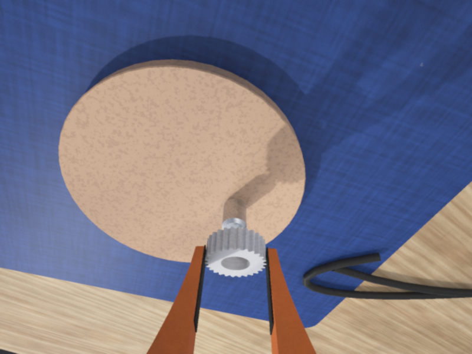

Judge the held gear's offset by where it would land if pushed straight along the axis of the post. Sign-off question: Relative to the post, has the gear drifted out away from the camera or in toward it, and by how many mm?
In toward the camera, 3.2 mm
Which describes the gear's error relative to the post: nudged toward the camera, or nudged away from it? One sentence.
It's nudged toward the camera.
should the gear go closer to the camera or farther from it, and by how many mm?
farther from the camera, 3.2 mm
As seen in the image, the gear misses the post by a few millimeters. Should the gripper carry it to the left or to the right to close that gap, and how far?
To the left, 1.3 mm
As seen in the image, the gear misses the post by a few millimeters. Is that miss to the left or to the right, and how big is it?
To the right, 1.3 mm
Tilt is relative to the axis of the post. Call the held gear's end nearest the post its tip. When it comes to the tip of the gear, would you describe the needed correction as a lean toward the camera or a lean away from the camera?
Away
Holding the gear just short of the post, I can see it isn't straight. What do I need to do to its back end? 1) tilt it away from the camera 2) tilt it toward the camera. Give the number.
2
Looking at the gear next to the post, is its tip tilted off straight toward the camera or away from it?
Its tip is tilted off toward the camera.
